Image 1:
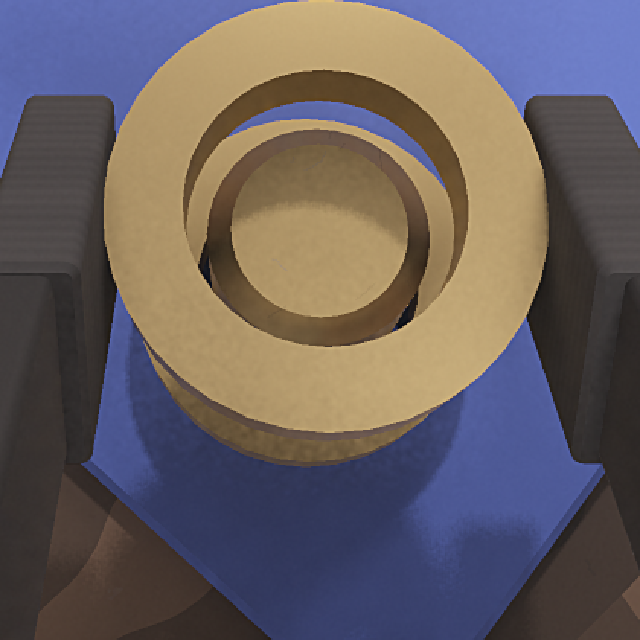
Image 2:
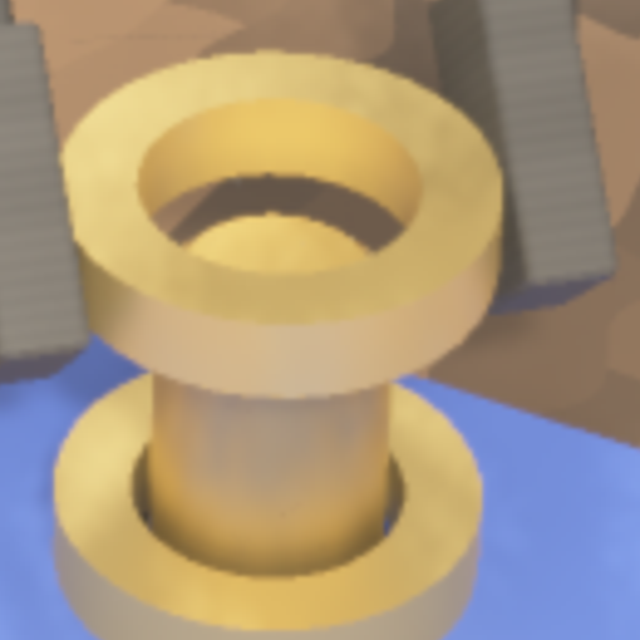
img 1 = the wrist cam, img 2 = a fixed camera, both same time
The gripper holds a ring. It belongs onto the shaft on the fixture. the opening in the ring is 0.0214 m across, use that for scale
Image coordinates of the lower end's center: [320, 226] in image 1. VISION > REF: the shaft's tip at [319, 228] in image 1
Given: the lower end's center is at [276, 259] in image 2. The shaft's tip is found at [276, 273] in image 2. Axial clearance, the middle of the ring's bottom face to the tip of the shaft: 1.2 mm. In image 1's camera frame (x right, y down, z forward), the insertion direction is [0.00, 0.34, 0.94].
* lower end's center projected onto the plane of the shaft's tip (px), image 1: [319, 230]
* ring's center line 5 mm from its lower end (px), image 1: [324, 210]
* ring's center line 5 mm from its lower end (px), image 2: [278, 207]

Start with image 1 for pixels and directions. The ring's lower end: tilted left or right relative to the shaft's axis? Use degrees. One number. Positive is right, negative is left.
0.0

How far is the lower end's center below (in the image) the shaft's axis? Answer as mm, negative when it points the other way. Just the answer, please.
0
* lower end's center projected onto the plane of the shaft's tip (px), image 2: [276, 272]
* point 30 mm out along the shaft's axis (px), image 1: [347, 104]
